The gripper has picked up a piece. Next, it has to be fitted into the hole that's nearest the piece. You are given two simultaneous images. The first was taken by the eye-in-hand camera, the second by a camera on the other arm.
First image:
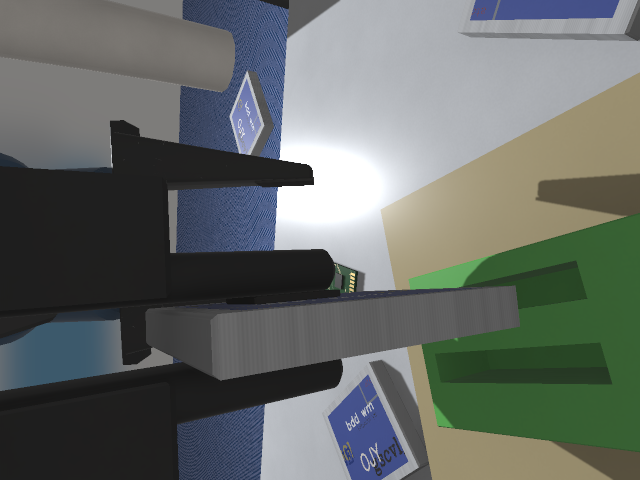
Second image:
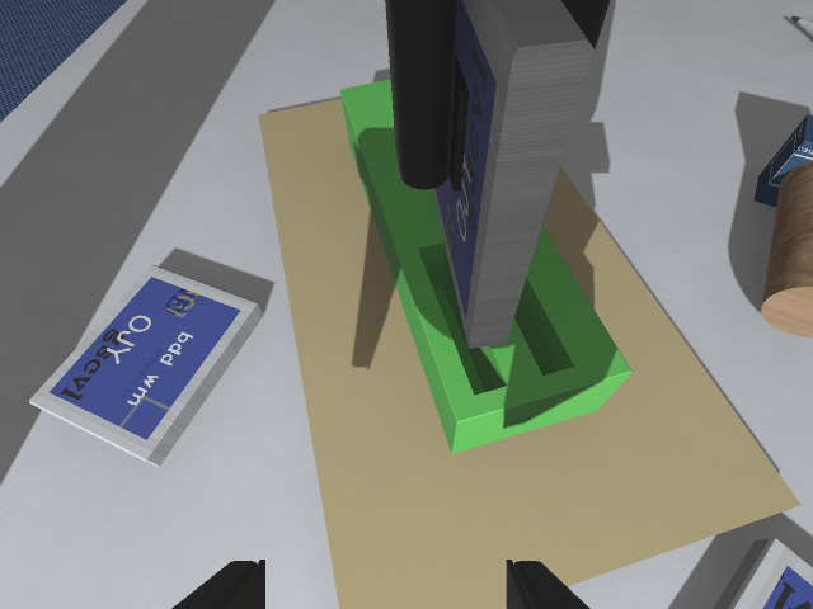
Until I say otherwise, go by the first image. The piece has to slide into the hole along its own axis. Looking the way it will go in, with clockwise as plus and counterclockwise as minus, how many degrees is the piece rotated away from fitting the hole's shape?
+8°

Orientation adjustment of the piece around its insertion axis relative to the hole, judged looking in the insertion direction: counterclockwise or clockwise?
counterclockwise
